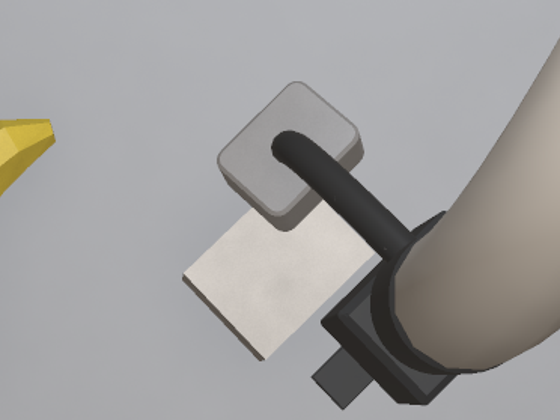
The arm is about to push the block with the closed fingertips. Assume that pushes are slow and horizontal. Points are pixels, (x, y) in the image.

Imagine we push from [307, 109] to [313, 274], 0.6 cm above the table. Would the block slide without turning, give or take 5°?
No.
